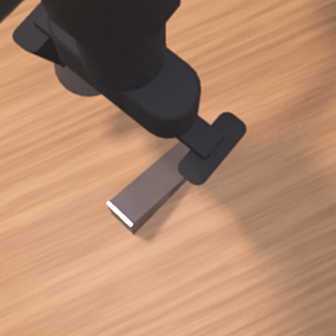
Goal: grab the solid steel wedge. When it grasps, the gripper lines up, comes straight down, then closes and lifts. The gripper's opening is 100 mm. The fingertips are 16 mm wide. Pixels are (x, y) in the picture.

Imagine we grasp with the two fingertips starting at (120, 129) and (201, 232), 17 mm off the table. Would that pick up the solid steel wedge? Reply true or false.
true
